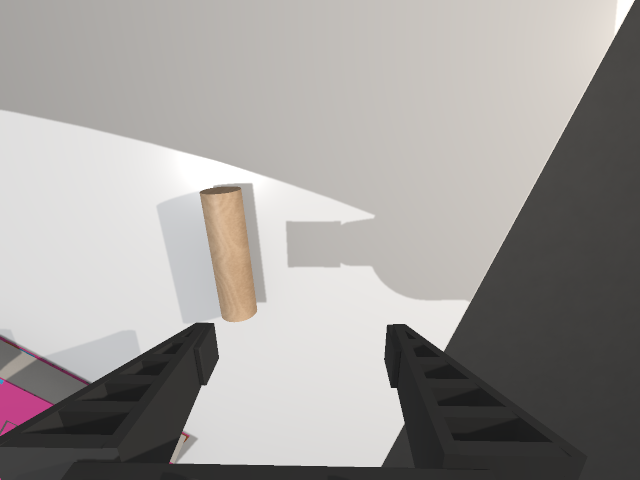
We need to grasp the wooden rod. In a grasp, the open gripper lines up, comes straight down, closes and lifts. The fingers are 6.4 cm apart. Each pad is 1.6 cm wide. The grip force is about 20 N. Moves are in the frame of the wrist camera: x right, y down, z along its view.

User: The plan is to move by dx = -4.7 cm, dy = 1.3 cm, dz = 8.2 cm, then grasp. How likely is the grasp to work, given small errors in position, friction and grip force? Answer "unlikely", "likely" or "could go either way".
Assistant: could go either way
